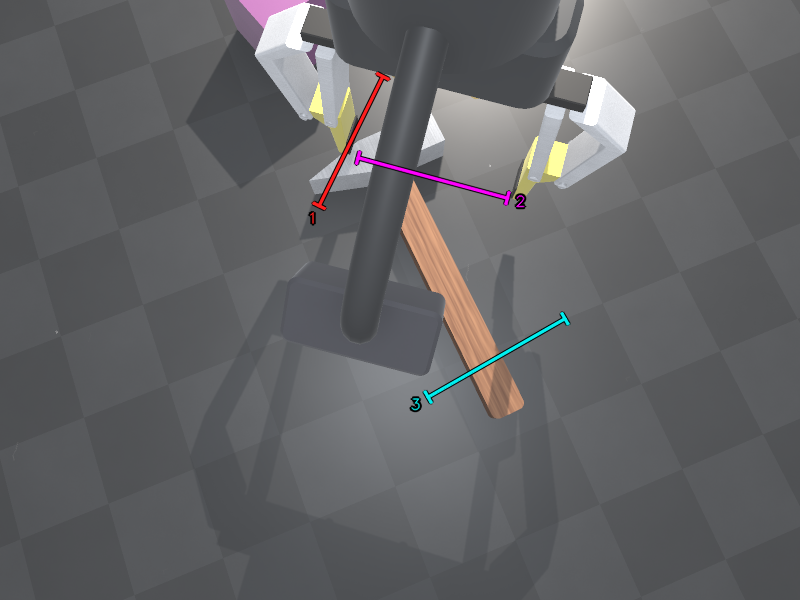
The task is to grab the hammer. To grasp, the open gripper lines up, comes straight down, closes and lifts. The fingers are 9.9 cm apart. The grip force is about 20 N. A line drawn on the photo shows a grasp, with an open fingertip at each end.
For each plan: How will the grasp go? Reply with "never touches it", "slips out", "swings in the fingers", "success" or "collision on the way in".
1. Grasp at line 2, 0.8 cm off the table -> collision on the way in
